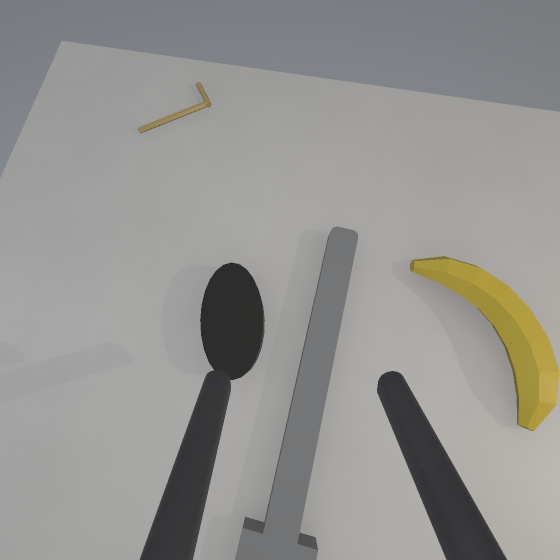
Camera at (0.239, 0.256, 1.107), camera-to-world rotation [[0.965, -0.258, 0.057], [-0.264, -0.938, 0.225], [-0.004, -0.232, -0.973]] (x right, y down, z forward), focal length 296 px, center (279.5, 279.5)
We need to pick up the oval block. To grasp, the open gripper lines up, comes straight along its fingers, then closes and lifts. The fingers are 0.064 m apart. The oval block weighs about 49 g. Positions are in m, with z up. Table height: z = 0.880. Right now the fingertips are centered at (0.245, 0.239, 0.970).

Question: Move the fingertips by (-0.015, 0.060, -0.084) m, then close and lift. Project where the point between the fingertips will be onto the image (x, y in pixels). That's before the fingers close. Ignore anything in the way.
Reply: (254, 296)

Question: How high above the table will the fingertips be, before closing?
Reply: 0.006 m

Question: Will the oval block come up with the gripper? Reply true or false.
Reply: false
